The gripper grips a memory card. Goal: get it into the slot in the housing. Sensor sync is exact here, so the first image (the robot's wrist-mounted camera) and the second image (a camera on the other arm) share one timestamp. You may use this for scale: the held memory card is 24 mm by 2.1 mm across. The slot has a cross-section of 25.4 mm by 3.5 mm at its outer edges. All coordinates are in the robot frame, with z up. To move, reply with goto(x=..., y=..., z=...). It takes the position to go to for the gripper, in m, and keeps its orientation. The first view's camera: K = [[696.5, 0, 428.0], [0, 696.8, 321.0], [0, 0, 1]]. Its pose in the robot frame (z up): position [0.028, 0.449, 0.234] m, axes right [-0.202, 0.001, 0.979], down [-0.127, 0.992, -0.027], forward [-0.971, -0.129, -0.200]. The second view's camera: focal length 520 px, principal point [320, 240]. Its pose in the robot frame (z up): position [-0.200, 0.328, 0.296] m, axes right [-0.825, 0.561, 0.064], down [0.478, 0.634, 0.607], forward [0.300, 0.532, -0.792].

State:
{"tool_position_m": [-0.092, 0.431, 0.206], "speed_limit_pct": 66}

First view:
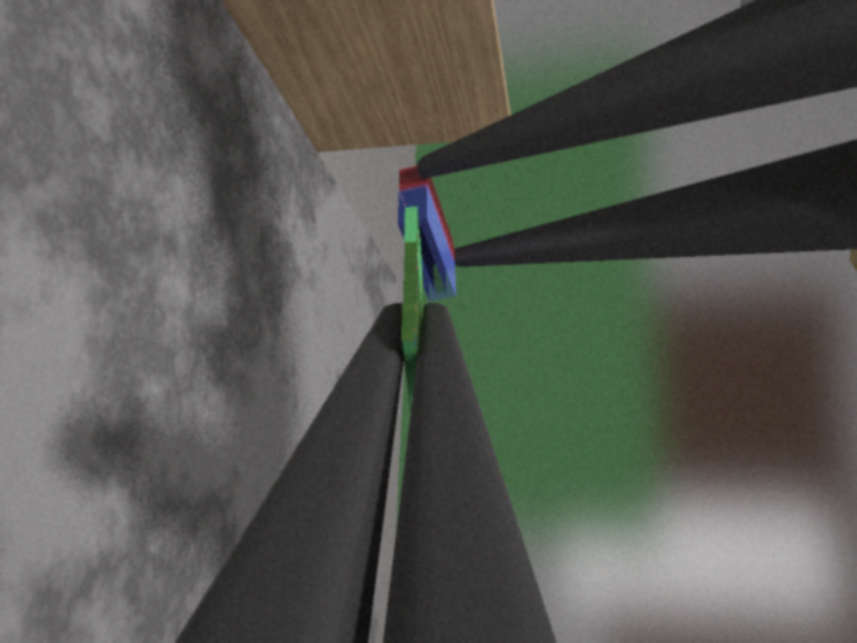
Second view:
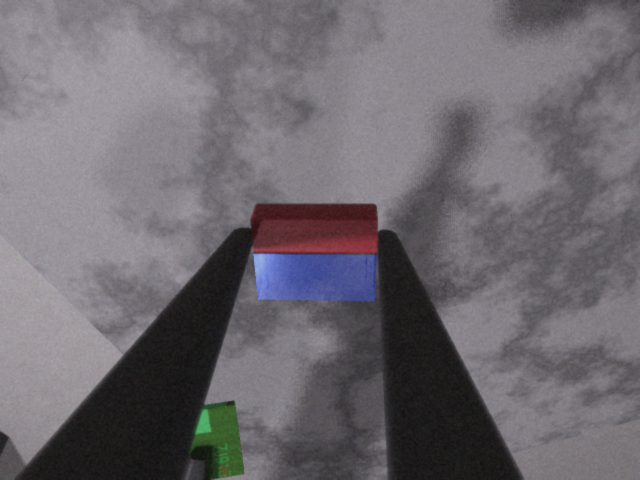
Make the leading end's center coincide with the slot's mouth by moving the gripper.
goto(x=-0.143, y=0.421, z=0.198)
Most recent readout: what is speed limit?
66%
